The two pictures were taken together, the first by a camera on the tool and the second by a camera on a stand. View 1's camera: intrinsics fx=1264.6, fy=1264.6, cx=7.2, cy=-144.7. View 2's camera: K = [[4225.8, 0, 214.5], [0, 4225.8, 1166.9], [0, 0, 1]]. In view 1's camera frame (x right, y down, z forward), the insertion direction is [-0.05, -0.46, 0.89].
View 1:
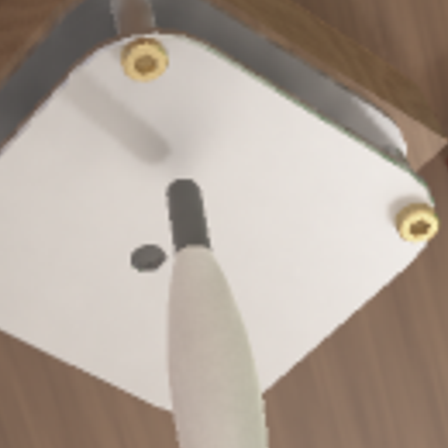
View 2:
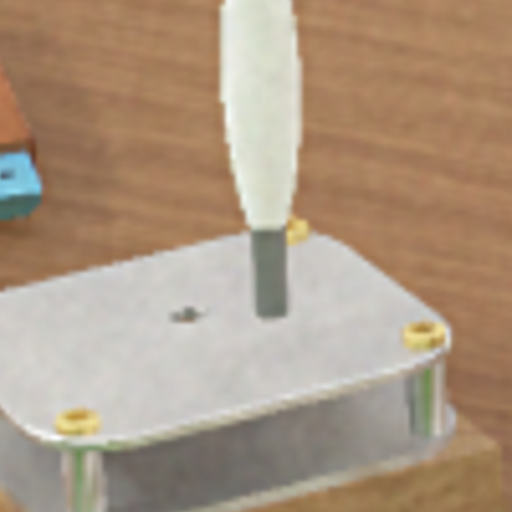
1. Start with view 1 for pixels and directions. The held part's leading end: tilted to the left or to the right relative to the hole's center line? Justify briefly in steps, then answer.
Leading end at (183, 191)
30 mm back along its center line: (215, 389)
If it were straight, that would be at (233, 389)
The difference has a component of 17.8 px to the left
At about 9.56 px/mm, that's 17.8 / 9.56 = 1.9 mm
Its tail end leans asin(1.9 / 30) = 4° that way, so its leading end points to the right
=> Right

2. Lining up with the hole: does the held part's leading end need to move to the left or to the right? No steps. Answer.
Left

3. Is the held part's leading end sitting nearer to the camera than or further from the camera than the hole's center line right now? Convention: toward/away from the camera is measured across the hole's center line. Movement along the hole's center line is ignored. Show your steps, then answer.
View 1: leading end at (183, 191), hole at (148, 258)
View 2: leading end at (272, 313), hole at (187, 314)
Let g be the gap along the axis, d the offset away from view 1's camera, and s the offset to the right in view 1
s ≈ 6.4 mm
In view 1 it looks -7.2 mm out along the axis: 0.72 g + 0.7 d - 0.02 s = -7.2
In view 2 it looks 10.6 mm across the axis (right is positive): -0.94 d - 0.34 s = 10.6
Solving: g = 3.4 mm, d = -13.6 mm
=> Nearer

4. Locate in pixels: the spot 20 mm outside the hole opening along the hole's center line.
(173, 382)

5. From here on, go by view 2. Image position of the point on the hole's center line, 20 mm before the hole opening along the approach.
(174, 165)

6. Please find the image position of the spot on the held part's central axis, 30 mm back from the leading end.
(260, 78)

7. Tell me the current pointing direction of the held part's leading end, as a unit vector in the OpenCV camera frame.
[0.05, 0.86, 0.51]

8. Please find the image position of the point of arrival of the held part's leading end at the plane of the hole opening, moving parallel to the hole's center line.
(274, 338)

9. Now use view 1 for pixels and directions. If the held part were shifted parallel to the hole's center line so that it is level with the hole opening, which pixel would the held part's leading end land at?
(178, 173)
